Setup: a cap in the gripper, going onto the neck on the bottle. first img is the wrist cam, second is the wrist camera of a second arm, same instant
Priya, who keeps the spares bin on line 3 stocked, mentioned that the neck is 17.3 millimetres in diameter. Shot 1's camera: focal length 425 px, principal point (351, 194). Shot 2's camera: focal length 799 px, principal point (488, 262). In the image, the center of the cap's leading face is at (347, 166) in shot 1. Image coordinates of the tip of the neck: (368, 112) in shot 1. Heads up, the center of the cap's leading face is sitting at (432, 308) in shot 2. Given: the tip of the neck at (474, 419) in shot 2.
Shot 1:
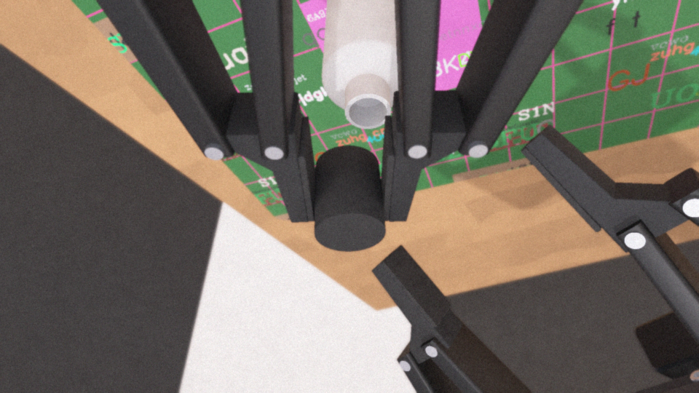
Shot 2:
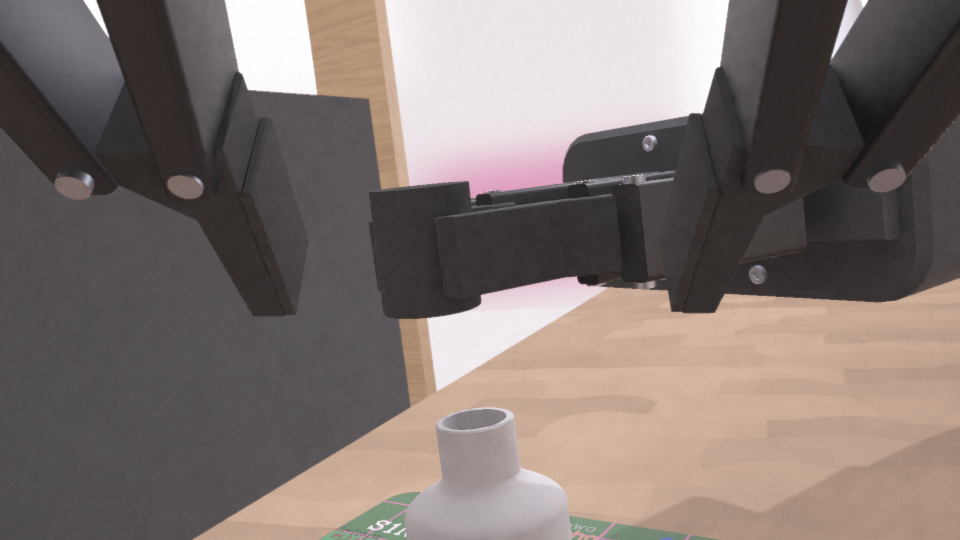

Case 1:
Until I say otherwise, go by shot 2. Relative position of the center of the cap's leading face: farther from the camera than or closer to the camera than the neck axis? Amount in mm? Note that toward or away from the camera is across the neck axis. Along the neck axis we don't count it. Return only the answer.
5 mm farther
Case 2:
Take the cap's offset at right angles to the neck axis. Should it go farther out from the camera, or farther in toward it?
Farther in toward the camera, 5 mm.
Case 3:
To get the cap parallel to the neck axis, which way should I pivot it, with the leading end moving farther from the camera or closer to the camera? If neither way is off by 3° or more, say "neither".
neither
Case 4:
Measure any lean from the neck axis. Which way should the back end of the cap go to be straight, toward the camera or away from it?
Away from the camera, by 2°.
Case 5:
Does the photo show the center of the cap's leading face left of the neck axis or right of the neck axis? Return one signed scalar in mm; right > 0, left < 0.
-6
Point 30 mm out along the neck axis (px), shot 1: (370, 174)
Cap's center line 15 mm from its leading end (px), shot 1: (348, 202)
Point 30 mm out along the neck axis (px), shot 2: (457, 283)
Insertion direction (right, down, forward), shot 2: [0.12, 0.99, 0.10]
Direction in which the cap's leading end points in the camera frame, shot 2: [0.10, 0.99, 0.13]
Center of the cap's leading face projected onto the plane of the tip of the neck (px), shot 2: (446, 416)
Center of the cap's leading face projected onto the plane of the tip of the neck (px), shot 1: (347, 117)
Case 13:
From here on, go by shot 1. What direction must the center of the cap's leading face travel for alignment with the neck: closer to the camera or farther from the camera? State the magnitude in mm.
2 mm closer
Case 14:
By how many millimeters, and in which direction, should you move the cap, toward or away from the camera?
2 mm toward the camera
